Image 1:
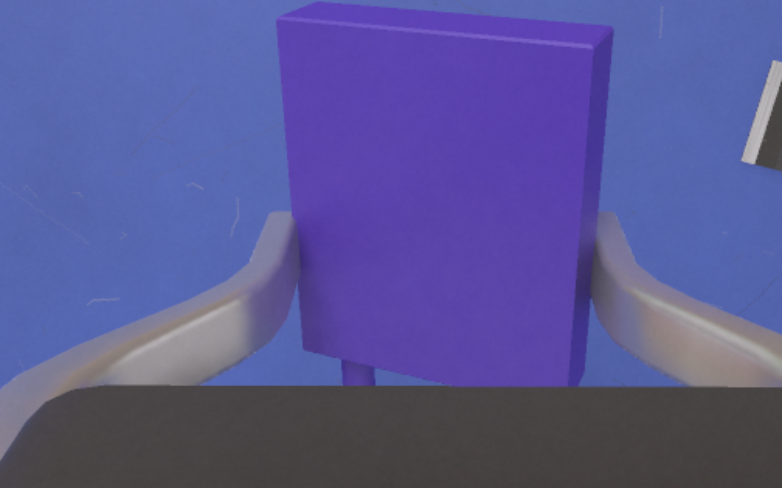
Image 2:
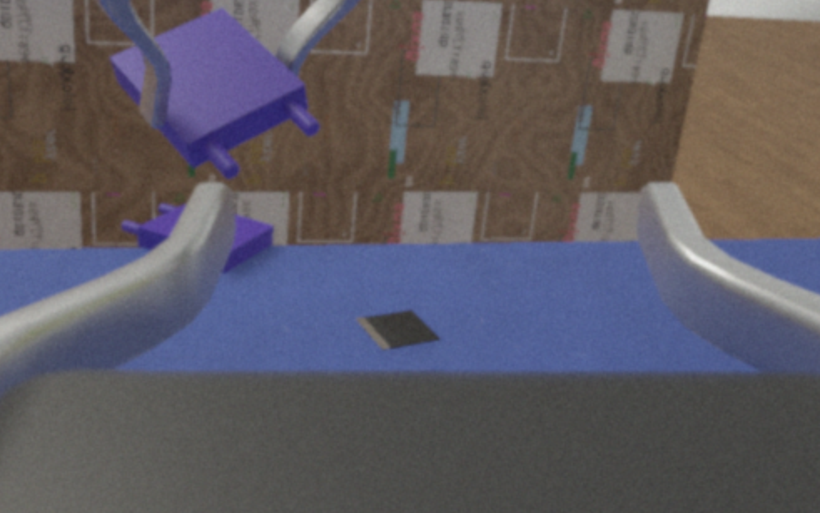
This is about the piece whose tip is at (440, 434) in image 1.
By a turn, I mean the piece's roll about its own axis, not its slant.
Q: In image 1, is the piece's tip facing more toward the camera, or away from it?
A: Away
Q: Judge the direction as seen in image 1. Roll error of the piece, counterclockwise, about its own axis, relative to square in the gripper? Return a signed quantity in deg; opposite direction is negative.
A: -22.1
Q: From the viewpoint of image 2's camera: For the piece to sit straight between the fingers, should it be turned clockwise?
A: Yes
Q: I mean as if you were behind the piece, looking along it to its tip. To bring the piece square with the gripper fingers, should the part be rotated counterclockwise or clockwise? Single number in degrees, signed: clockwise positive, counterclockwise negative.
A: -22.1
